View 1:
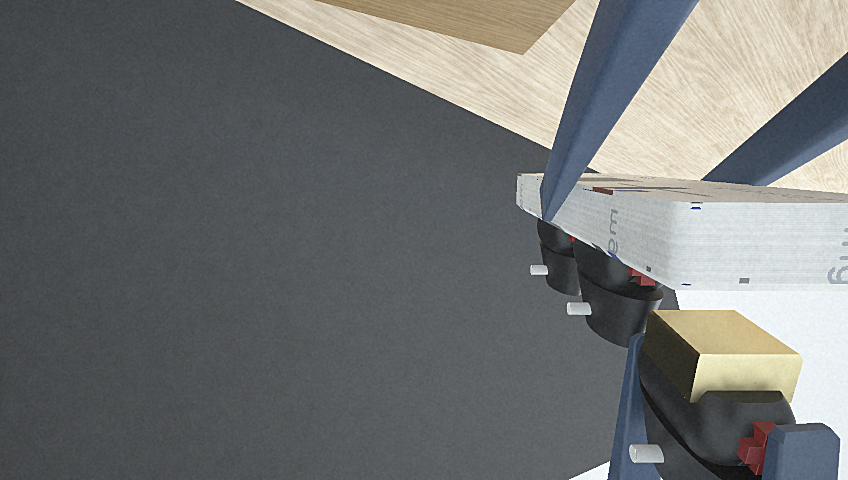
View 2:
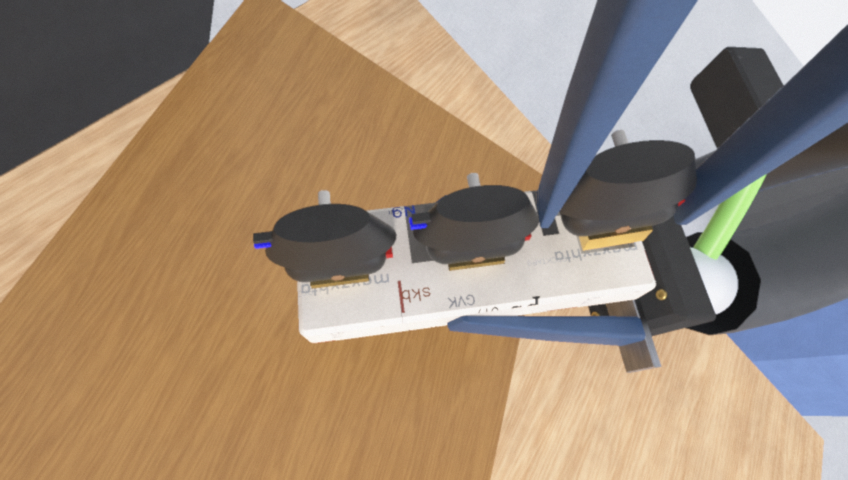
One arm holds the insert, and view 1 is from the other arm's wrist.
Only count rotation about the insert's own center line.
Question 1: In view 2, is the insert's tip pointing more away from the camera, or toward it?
away
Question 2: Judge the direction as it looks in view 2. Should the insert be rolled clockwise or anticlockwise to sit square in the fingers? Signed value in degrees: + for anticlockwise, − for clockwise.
-6
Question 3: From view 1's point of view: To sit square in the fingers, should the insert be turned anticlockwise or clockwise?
anticlockwise
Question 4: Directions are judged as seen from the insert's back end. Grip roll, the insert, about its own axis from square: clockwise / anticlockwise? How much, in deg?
anticlockwise, 6 degrees
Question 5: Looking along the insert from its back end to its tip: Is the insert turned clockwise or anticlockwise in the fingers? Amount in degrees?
anticlockwise, 6 degrees
